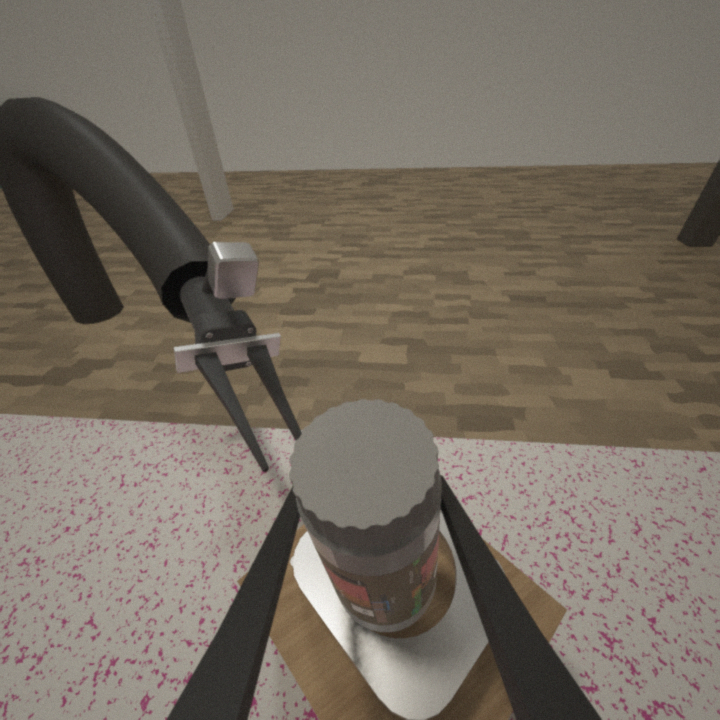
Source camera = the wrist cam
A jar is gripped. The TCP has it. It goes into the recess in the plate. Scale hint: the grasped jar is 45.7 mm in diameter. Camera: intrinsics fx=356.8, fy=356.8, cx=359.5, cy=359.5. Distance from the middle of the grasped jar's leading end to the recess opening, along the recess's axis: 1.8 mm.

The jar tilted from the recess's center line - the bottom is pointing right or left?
right
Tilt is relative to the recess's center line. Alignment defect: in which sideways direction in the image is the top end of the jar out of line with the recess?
Left
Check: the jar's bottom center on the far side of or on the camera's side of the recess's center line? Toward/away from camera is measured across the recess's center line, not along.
camera's side
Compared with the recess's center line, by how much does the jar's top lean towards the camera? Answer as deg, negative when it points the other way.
+1
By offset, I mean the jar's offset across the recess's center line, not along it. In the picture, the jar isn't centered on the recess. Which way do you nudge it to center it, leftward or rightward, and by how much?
Rightward, 5 mm
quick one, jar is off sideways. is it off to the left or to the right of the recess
to the left
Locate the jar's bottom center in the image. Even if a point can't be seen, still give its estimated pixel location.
[384, 571]
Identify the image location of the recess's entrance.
[395, 564]
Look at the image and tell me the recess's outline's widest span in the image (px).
132 px
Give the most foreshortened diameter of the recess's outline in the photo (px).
118 px
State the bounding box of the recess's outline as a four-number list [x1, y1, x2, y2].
[336, 507, 456, 638]
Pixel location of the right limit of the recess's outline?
[456, 571]
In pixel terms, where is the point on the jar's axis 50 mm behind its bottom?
[374, 518]
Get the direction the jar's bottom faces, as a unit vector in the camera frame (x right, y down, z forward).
[0.12, 0.76, 0.64]
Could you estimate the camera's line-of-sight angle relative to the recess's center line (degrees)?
20 degrees
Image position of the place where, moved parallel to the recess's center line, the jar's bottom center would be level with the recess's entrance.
[384, 572]
